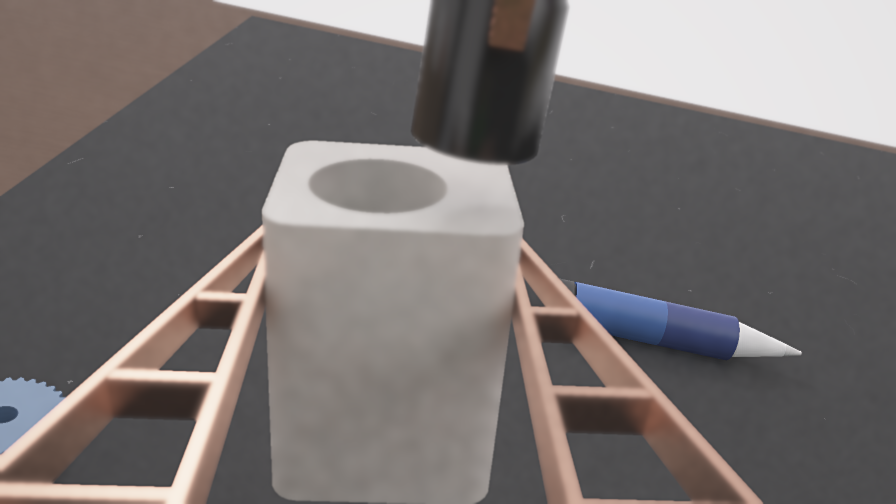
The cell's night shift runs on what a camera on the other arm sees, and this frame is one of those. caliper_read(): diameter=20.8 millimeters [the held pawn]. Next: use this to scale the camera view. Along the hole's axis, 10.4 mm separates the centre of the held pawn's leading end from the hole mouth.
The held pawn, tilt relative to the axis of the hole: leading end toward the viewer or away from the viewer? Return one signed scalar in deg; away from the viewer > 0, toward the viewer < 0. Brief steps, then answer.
Leading end at [474, 143]
10 mm back along its center line: [485, 82]
If it were straight, that would be at [479, 82]
The difference has a component of 0.8 px away from the viewer
At about 1.76 px/mm, that's 0.8 / 1.76 = 0.5 mm
Its back end leans asin(0.5 / 10) = 3° that way, so its leading end points toward the viewer
So: -3
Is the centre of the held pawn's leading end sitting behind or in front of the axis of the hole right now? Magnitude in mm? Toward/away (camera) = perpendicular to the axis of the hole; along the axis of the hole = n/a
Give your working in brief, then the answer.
Leading end at [474, 143], hole at [378, 184]
Gap along the axis ≈ 10.4 mm
Pushed straight in, it lands at [468, 201]
Its miss has a component of 11.3 px toward the viewer
Scale that way ≈ 2.34 px/mm
Offset = 11.3 / 2.34 = 4.8 mm
So: in front, 4.8 mm
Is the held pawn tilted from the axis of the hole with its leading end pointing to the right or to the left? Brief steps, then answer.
Leading end at [474, 143]
10 mm back along its center line: [485, 82]
If it were straight, that would be at [479, 82]
The difference has a component of 5.5 px to the right
At about 6.38 px/mm, that's 5.5 / 6.38 = 0.9 mm
Its back end leans asin(0.9 / 10) = 5° that way, so its leading end points to the left
So: left
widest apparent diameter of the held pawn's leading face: 121 px
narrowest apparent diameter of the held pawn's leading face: 35 px
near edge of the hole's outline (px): [372, 213]
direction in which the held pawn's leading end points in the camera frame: [-0.16, 0.89, 0.42]
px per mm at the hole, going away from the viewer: 2.3
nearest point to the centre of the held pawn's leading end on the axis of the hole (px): [380, 126]
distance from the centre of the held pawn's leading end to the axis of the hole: 16.2 mm
